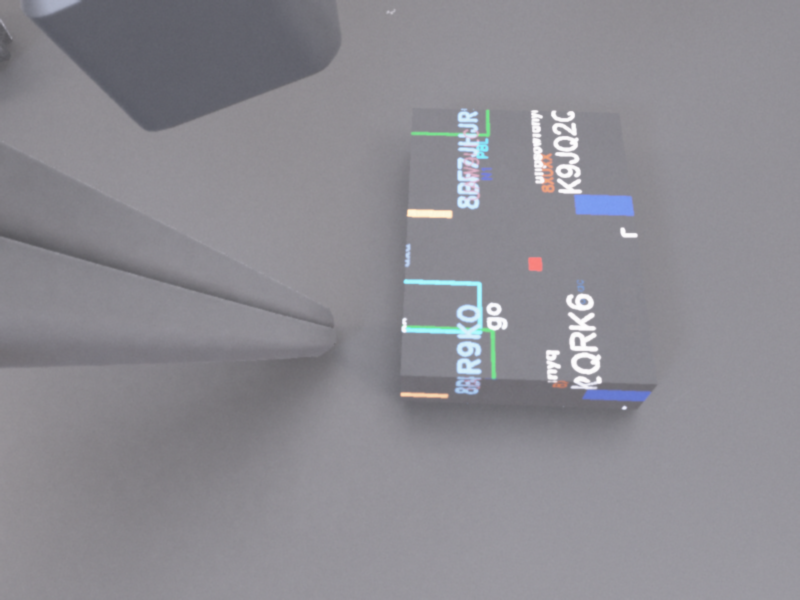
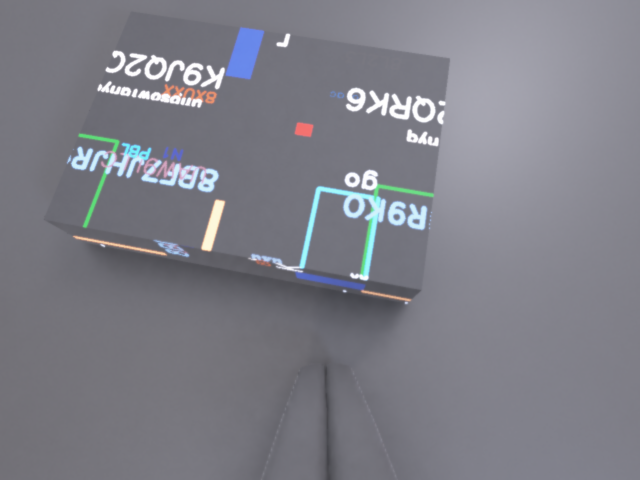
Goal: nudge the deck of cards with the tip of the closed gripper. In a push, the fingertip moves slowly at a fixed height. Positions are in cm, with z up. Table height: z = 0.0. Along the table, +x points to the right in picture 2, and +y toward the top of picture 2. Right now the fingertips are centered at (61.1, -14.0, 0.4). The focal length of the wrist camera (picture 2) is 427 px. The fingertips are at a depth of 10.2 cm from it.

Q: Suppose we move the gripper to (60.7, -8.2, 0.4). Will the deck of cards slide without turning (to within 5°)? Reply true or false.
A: false

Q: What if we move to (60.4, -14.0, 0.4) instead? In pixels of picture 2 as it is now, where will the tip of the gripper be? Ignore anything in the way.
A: (294, 375)
